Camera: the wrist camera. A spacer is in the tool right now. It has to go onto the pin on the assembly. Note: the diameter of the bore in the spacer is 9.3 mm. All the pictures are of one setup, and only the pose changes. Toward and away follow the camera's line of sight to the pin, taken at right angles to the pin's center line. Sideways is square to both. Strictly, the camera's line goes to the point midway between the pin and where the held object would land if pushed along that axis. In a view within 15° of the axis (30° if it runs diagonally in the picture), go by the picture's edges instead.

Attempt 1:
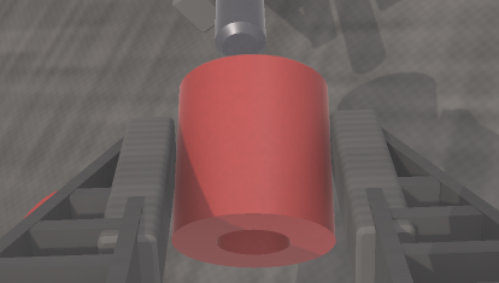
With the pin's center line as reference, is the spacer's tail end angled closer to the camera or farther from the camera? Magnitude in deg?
Farther, 22°
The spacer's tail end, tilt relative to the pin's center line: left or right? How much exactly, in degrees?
Left, 2°
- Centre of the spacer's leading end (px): (253, 90)
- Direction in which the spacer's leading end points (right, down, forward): [0.00, -0.84, 0.54]

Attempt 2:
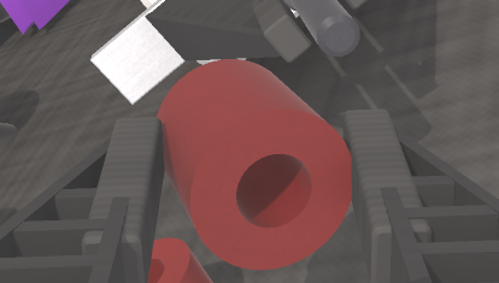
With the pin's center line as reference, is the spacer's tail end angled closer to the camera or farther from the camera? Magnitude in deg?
Farther, 5°
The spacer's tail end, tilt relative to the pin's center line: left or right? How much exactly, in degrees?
Right, 11°
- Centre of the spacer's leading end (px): (225, 128)
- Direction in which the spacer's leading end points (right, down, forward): [-0.30, -0.24, 0.92]

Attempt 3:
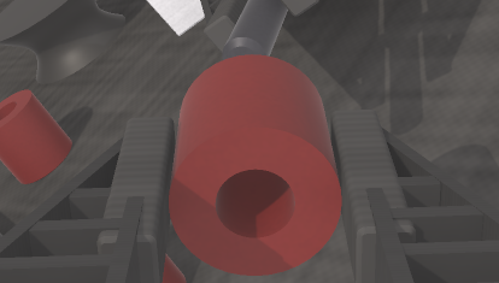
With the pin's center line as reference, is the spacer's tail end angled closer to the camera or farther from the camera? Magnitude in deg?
Closer, 9°
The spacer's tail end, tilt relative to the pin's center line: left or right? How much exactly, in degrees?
Right, 10°
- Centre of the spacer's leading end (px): (252, 120)
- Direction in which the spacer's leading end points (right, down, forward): [-0.01, -0.37, 0.93]
